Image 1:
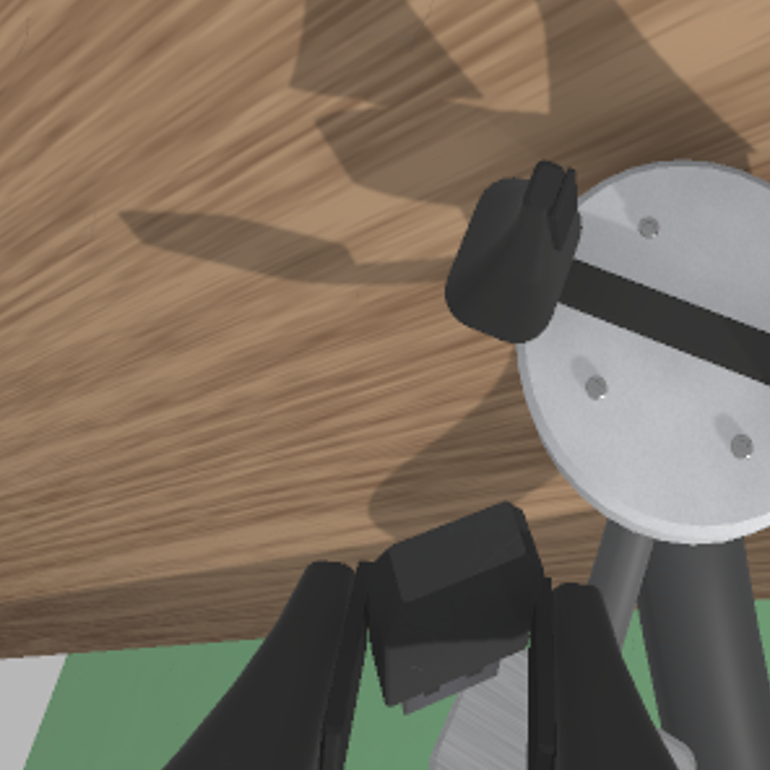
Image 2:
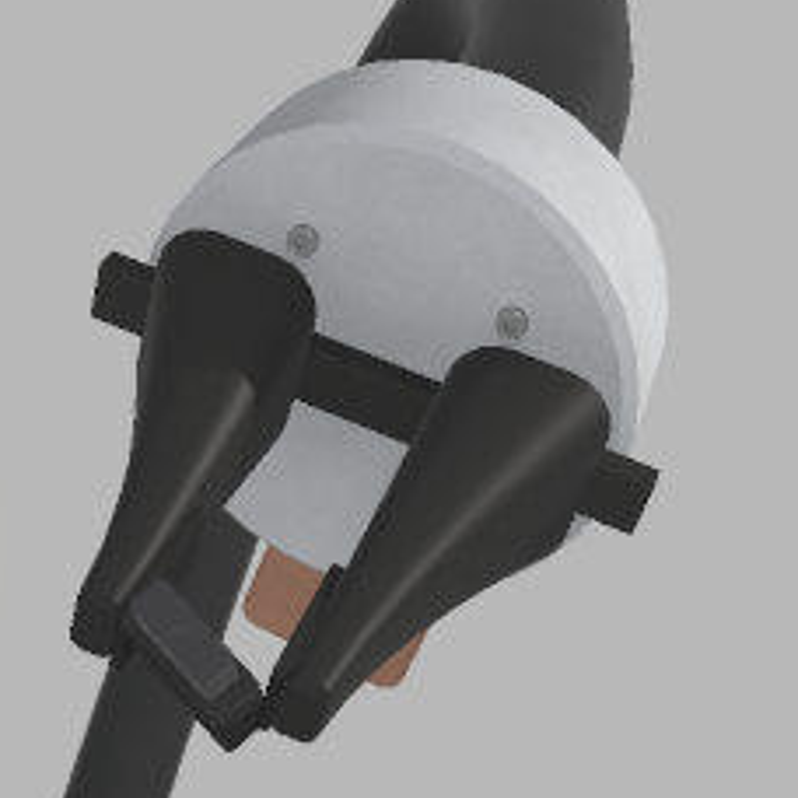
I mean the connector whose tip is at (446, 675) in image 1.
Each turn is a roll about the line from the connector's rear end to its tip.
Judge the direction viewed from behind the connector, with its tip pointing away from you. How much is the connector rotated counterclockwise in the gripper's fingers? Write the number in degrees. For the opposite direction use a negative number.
24

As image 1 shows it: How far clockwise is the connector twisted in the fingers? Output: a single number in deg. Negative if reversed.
-24

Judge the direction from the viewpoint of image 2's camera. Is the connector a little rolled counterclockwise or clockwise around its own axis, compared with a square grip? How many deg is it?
24° clockwise
